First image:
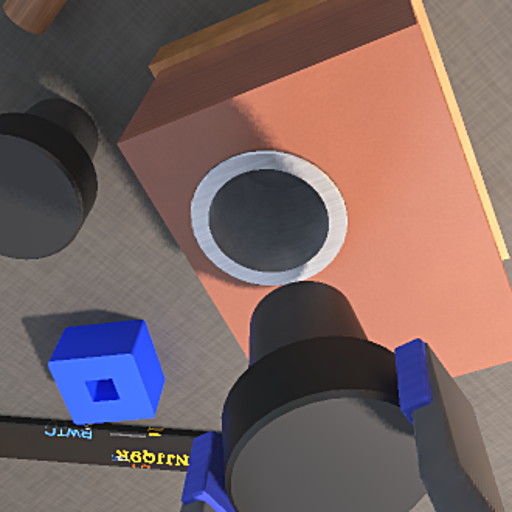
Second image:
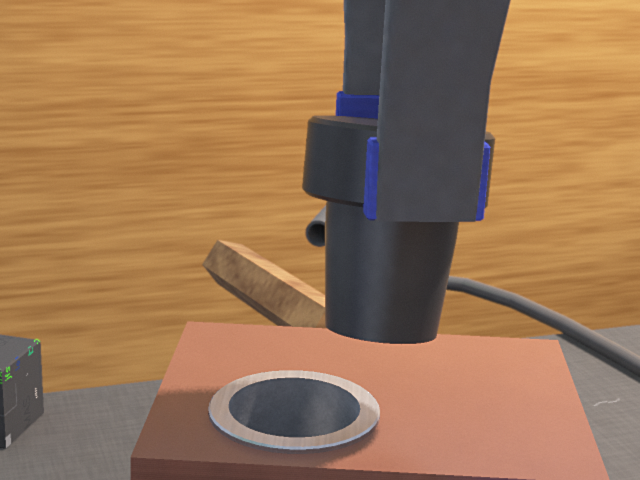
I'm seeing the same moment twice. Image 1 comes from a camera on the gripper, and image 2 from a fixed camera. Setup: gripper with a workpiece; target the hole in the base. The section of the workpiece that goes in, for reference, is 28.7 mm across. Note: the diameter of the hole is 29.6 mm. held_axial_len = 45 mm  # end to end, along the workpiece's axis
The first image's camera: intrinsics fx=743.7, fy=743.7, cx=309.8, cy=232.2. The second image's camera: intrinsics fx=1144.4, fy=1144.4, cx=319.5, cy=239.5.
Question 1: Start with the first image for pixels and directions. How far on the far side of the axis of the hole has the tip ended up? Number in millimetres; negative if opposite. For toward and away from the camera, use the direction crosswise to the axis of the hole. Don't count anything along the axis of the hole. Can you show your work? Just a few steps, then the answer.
The first image: tip at x=302, y=324, hole at x=268, y=223
The second image: tip at x=380, y=329, hole at x=294, y=405
Let g be the gap along the axis, d the offset away from the first image's camera, and s the offset to the right in the first image
s ≈ 10.5 mm
In the first image it looks 22.2 mm out along the axis: 0.53 g + 0.85 d - 0.05 s = 22.2
In the second image it looks 17.0 mm out along the axis: 0.89 g - 0.24 d + 0.38 s = 17.0
Solving: g = 18.7 mm, d = 15.1 mm
So: 15.1

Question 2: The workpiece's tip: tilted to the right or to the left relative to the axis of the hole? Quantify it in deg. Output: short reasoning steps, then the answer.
Tip at x=302, y=324
30 mm back along its center line: x=322, y=416
If it were straight, that would be at x=295, y=419
The difference has a component of 26.0 px to the right
At about 5.0 px/mm, that's 26.0 / 5.0 = 5.2 mm
Its tail end leans asin(5.2 / 30) = 10° that way, so its tip points to the left
So: 10° left

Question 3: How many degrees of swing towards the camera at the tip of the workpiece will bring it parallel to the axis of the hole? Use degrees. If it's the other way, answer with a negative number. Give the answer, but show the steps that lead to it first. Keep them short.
Tip at x=302, y=324
30 mm back along its center line: x=322, y=416
If it were straight, that would be at x=295, y=419
The difference has a component of 4.2 px nearer to the camera
At about 3.59 px/mm, that's 4.2 / 3.59 = 1.2 mm
Its tail end leans asin(1.2 / 30) = 2° that way, so its tip points further from the camera
So: 2

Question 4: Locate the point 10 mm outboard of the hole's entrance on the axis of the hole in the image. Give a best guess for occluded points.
x=265, y=245

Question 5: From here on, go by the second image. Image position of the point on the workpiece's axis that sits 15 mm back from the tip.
x=387, y=262

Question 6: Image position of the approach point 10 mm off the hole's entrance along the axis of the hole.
x=295, y=365

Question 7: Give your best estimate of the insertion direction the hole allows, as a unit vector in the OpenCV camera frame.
[-0.03, 0.95, 0.32]

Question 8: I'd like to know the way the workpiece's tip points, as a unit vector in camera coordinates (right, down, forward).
[-0.09, 0.98, 0.15]

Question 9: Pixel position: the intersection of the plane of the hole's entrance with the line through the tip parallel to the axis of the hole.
x=376, y=406

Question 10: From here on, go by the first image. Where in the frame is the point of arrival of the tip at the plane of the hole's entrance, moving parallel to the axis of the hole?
x=305, y=277
